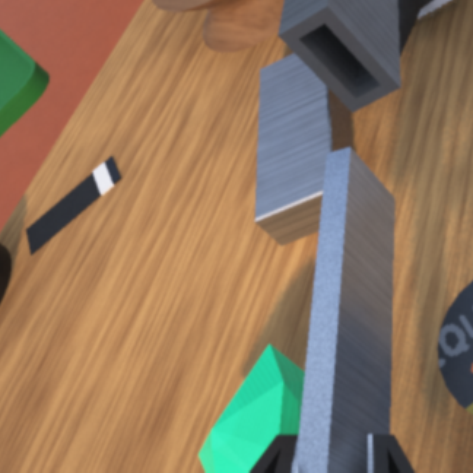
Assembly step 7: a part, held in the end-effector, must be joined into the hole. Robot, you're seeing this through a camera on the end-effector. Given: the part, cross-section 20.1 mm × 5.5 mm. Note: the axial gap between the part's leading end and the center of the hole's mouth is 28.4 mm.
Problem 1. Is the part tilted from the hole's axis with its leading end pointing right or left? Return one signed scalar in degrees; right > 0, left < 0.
+1

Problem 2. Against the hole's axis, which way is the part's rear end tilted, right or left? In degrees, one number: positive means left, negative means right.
+1

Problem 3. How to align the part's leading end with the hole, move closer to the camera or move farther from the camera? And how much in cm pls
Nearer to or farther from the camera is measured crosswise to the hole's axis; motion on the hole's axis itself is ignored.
Closer, 0.77 cm

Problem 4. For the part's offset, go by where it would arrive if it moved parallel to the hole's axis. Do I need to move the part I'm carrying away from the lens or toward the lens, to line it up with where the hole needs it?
I need to move it toward the lens.

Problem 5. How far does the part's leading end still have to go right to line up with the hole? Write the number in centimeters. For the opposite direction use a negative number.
-0.58

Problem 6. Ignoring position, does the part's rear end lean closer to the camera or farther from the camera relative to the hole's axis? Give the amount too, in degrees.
Farther, 7°

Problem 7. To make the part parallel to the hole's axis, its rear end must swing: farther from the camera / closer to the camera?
Closer

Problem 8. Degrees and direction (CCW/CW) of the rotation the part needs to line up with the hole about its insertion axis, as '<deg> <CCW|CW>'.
8 CCW

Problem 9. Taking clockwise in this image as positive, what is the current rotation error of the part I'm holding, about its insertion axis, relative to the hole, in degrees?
+8°
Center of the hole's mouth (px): (340, 62)
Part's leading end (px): (362, 175)
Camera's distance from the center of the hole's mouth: 17.3 cm
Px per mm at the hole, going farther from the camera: 3.3
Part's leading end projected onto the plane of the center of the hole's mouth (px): (364, 88)
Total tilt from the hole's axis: 8°
